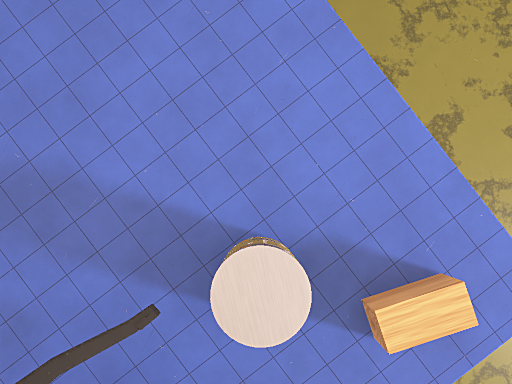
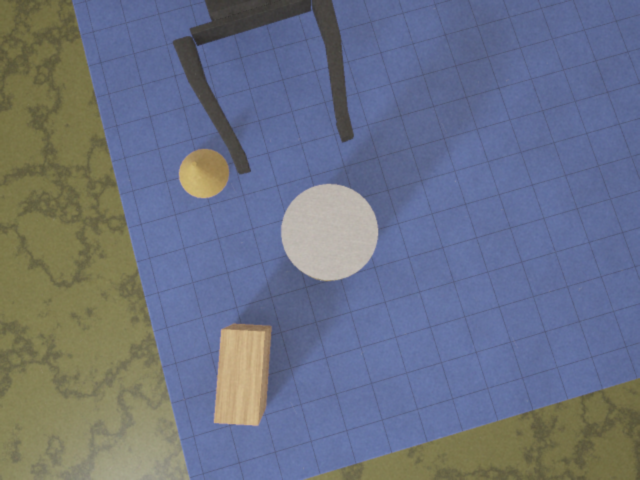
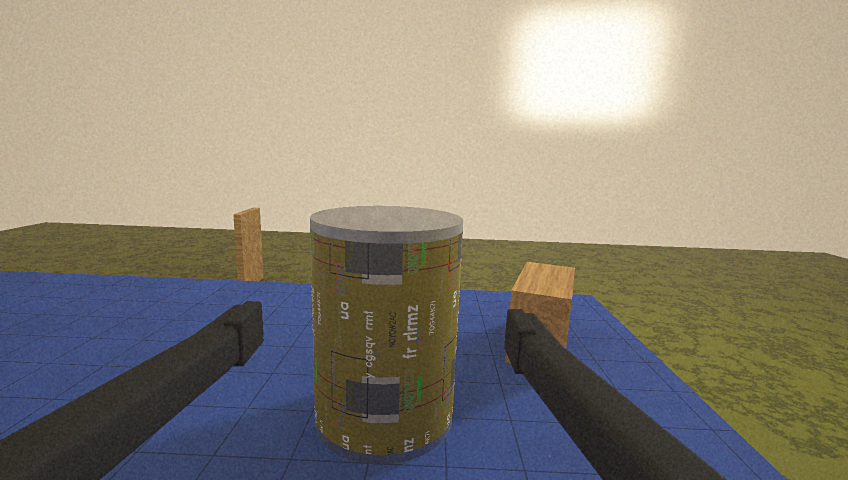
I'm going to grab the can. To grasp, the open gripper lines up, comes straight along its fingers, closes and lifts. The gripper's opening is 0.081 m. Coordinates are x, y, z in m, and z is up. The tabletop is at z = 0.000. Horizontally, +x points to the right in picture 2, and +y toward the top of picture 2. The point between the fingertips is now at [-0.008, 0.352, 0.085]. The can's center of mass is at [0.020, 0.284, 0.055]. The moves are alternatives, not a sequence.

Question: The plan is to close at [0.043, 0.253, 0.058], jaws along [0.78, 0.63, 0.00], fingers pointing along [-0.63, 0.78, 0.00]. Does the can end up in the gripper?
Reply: No.

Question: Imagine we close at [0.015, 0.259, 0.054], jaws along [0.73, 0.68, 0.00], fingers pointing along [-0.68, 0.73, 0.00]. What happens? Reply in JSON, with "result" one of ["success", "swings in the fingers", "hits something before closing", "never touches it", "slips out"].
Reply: {"result": "hits something before closing"}

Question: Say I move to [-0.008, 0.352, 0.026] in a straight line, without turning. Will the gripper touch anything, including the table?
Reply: No.

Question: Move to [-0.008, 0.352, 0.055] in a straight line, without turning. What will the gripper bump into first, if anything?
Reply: Nothing

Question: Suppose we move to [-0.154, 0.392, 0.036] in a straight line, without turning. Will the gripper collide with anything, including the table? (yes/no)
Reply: no
